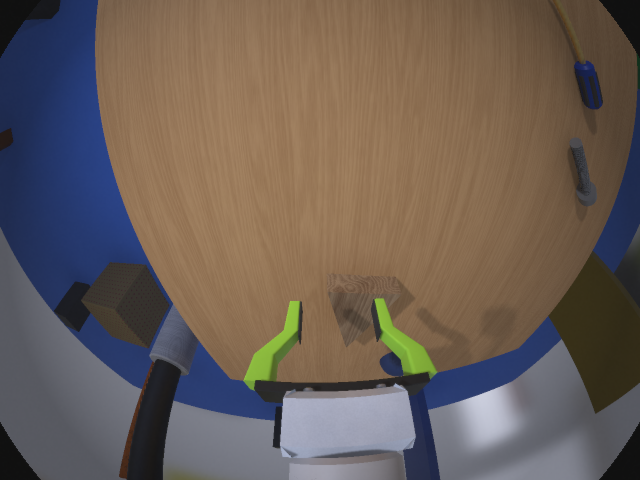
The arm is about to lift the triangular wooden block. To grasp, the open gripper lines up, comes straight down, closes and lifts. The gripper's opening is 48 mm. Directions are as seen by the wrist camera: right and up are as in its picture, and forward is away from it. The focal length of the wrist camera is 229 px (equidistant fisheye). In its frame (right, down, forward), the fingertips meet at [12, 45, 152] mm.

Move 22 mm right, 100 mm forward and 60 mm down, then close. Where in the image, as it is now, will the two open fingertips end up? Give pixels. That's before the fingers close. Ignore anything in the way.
[328, 330] and [369, 328]

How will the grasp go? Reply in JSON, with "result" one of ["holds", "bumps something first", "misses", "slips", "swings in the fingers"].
{"result": "holds"}

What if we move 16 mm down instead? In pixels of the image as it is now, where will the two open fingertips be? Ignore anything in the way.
[302, 327] and [370, 325]

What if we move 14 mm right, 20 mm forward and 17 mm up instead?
[322, 276] and [383, 274]

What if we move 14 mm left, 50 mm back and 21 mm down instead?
[268, 369] and [363, 369]
